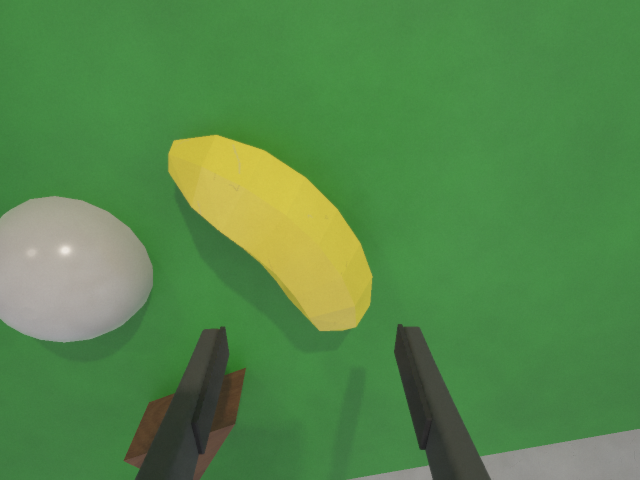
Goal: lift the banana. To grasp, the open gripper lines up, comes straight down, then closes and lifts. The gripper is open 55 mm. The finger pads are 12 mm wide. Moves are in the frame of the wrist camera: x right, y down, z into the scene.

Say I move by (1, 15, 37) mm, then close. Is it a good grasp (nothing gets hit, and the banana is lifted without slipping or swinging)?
No.

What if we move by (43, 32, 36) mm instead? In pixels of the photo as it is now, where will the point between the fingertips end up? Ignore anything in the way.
(416, 392)

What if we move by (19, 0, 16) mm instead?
(364, 327)
